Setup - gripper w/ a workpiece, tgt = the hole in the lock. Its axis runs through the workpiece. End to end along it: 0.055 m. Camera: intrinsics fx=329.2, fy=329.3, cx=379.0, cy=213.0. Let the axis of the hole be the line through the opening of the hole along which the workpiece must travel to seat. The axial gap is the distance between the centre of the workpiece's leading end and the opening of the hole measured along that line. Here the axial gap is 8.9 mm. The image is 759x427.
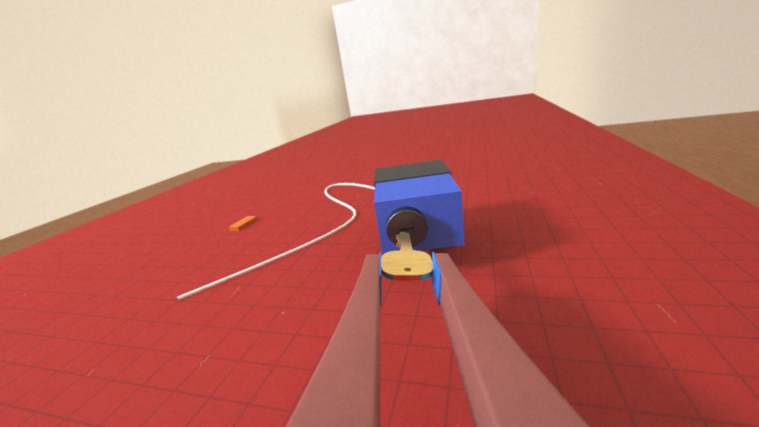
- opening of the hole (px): x=407, y=229
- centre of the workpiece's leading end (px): x=401, y=233
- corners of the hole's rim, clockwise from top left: x=399, y=228, x=413, y=226, x=414, y=230, x=400, y=232
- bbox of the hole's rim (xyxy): [399, 226, 414, 232]
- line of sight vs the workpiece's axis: 24°
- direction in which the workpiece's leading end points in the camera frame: [0.00, -0.34, 0.94]
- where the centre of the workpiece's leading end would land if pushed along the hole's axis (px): x=401, y=227
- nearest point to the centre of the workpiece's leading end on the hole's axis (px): x=407, y=235

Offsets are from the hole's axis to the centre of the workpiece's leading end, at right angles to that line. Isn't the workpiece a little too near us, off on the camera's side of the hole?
Yes

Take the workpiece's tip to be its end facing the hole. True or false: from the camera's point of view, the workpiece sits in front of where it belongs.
True

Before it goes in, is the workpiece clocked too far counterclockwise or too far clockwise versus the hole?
clockwise

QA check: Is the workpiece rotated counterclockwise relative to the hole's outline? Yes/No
No

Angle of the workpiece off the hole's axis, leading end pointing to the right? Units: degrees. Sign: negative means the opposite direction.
-1
